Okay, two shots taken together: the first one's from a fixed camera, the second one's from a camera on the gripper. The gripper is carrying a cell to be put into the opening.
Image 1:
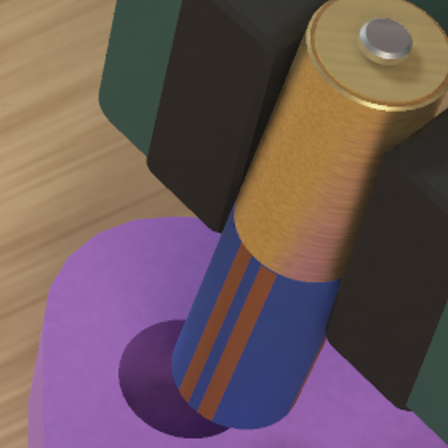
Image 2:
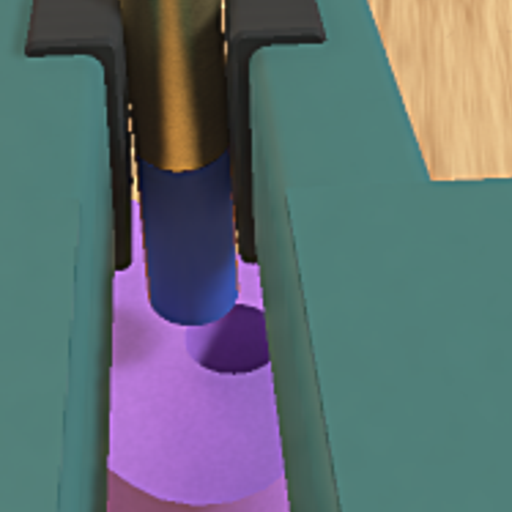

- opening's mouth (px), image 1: (186, 378)
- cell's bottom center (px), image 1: (234, 375)
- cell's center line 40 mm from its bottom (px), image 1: (367, 81)
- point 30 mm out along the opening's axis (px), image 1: (238, 185)
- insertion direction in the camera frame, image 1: [0.01, 0.59, 0.81]
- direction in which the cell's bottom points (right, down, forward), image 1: [-0.08, 0.62, 0.78]
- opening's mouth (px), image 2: (232, 337)
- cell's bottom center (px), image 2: (193, 292)
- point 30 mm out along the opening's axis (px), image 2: (224, 109)
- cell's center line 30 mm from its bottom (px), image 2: (176, 75)
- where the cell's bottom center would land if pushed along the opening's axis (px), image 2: (195, 339)
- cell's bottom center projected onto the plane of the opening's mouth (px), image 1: (223, 414)

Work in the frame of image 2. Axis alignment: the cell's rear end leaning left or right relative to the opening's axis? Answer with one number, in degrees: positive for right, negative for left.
-1

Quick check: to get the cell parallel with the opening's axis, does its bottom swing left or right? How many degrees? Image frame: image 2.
left, 1 degree

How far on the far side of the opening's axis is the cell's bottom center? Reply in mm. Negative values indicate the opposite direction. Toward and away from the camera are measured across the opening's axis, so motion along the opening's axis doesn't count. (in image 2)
-0.2

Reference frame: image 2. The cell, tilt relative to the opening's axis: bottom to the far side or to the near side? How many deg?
far side, 6 degrees
